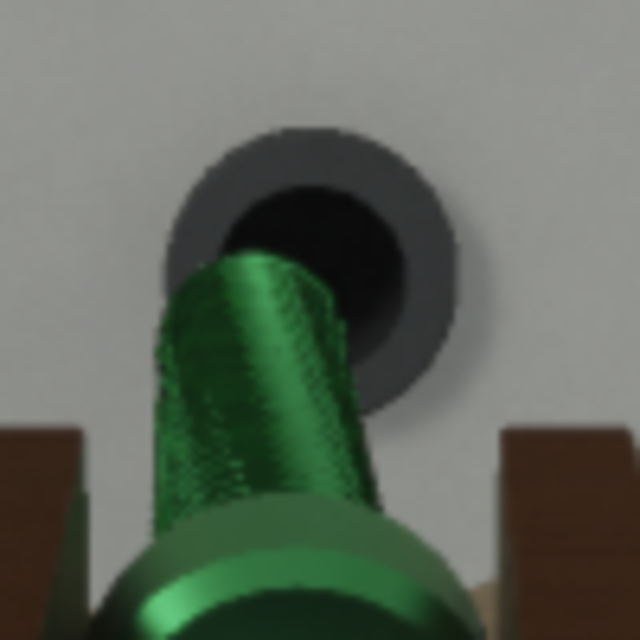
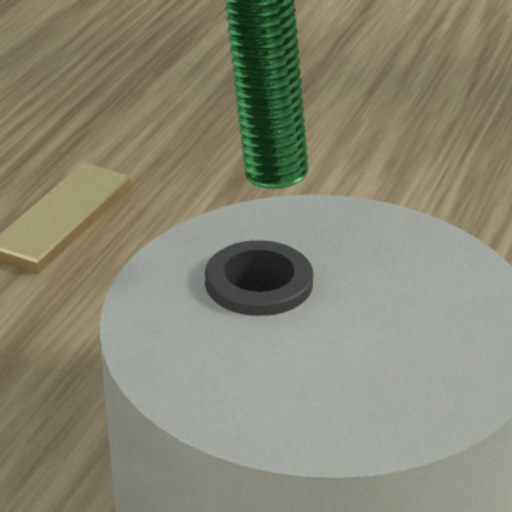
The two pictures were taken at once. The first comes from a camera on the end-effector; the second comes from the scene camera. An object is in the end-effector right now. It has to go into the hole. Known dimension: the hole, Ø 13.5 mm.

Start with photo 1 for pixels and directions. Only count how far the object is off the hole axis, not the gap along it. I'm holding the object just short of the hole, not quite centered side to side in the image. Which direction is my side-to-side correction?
Rightward.
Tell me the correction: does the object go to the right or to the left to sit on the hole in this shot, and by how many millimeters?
To the right, 3.4 millimeters
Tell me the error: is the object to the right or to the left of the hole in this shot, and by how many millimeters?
To the left, 3.4 millimeters
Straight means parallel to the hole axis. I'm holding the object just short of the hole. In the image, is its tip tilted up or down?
Up
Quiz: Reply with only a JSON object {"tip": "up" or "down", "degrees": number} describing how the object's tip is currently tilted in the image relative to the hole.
{"tip": "up", "degrees": 4.0}
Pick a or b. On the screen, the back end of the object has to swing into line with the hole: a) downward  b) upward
b
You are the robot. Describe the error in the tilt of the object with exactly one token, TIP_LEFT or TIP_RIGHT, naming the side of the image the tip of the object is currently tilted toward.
TIP_LEFT
